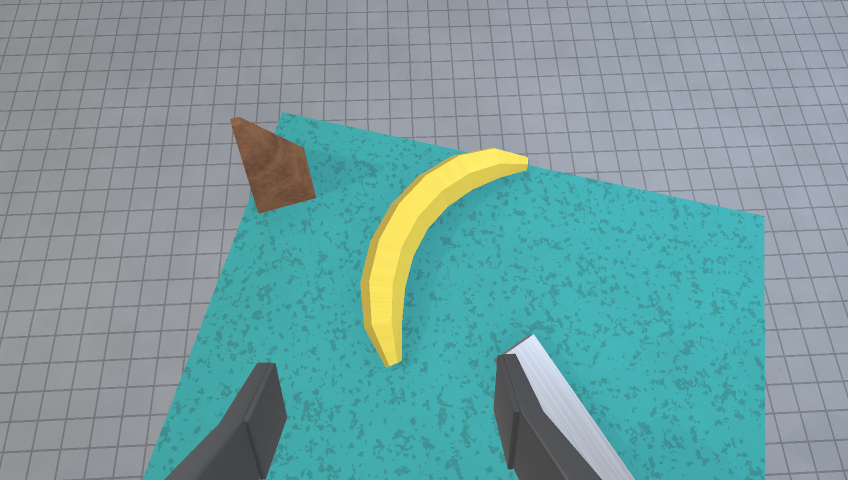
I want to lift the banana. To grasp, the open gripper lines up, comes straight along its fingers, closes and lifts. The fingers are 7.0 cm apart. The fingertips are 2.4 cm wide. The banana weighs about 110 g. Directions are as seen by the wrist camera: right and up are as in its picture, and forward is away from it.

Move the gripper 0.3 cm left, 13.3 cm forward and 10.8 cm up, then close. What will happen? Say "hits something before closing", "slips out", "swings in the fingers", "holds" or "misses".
misses

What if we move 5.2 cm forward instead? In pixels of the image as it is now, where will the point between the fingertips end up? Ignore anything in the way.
[399, 344]

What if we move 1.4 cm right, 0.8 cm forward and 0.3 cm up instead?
[431, 369]

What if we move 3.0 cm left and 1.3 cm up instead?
[298, 345]
